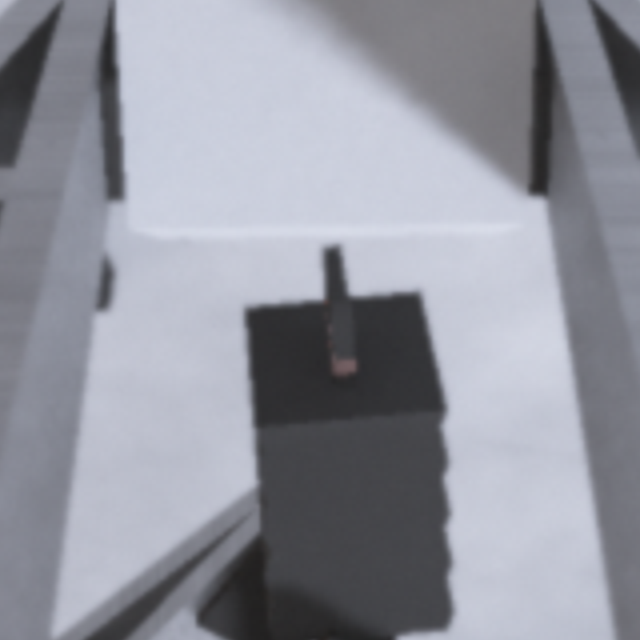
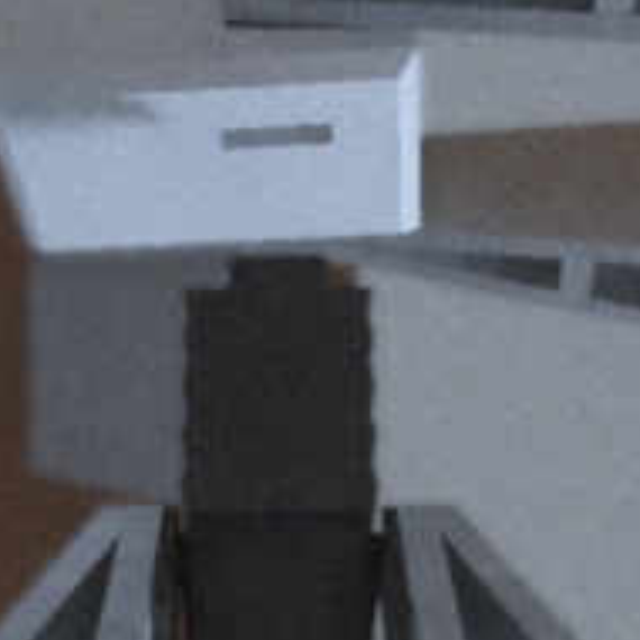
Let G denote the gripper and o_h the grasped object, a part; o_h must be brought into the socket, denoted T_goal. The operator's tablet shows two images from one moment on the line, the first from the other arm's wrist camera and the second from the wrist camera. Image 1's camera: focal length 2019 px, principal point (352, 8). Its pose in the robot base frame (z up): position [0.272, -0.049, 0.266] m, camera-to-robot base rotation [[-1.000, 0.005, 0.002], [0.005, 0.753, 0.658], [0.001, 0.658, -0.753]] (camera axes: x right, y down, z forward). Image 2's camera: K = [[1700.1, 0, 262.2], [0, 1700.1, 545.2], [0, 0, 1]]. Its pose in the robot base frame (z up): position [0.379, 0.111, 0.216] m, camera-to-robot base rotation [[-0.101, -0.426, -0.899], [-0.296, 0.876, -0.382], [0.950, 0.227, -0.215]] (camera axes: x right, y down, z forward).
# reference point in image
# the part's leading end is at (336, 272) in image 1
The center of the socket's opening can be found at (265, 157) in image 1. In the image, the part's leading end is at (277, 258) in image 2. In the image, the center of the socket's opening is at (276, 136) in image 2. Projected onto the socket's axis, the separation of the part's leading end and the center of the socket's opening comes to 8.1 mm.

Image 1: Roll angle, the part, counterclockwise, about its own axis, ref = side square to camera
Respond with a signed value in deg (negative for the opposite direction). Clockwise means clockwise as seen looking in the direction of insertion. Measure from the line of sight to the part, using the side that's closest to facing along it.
-2.9
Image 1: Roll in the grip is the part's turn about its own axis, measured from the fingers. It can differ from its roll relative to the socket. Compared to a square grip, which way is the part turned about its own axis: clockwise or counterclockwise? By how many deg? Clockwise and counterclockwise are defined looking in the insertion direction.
0.0°
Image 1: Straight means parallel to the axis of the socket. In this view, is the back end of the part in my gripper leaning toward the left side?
No
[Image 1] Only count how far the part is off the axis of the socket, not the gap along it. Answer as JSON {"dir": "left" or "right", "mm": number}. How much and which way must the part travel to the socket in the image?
{"dir": "left", "mm": 4.1}
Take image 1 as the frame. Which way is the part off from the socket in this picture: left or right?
right
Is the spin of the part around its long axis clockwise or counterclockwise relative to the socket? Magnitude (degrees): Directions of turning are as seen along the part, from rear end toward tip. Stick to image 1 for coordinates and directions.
Clockwise, 4.2°
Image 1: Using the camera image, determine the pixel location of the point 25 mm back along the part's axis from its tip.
(355, 598)
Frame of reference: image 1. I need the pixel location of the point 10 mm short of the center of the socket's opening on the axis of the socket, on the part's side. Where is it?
(269, 302)
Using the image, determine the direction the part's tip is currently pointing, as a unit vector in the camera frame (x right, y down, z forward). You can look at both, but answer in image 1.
[-0.05, -0.91, -0.41]
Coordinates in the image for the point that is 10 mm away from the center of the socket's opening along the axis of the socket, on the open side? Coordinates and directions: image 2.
(276, 247)
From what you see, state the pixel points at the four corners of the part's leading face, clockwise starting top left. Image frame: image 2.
(233, 254), (321, 254), (321, 262), (234, 263)
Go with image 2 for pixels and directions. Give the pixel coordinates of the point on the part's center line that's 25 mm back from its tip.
(280, 568)
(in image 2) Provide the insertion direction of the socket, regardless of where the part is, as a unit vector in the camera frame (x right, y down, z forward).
[0.00, -0.90, 0.43]
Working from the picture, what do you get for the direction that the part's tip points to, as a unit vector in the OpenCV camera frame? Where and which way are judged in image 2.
[0.00, -0.92, 0.39]
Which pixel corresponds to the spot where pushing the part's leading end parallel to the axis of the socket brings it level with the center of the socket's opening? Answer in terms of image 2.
(277, 171)
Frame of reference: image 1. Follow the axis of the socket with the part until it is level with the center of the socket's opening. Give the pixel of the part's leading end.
(335, 155)
